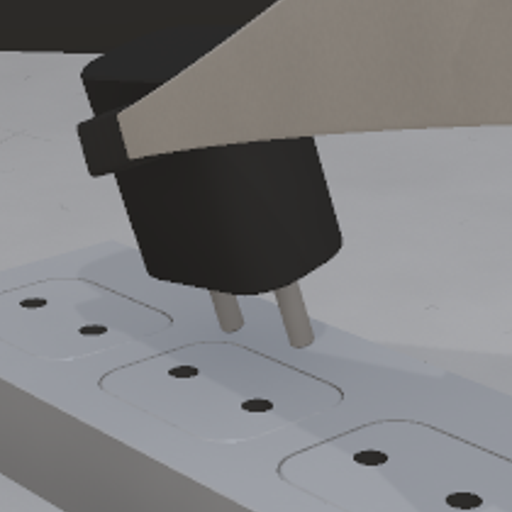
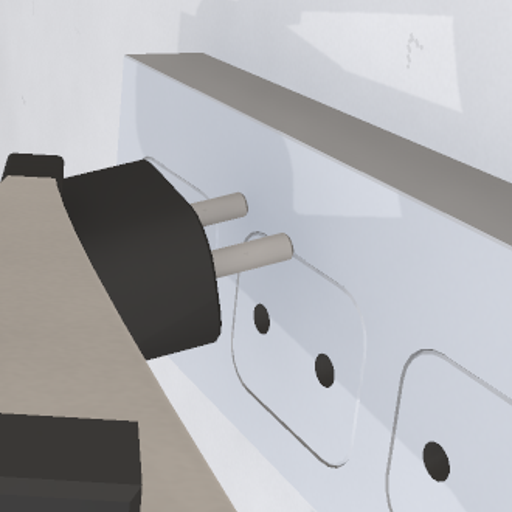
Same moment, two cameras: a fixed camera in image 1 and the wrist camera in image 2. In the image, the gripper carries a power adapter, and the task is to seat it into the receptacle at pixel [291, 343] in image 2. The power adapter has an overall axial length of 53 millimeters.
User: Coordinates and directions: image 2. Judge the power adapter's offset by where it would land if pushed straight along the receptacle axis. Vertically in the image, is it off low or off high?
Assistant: High
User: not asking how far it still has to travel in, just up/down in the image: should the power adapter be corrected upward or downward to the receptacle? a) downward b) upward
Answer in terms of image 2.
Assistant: a
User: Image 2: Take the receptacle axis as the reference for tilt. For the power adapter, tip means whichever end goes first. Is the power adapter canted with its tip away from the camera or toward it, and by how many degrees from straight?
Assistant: Tip toward the camera, 13°
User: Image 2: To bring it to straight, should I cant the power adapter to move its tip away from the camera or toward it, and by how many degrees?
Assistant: Tip away from the camera, 13°
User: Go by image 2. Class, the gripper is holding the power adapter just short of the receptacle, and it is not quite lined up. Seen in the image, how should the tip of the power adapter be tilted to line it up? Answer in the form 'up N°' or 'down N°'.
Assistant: down 8°
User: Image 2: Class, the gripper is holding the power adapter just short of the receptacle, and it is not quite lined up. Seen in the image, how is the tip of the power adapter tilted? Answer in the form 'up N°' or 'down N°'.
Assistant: up 8°
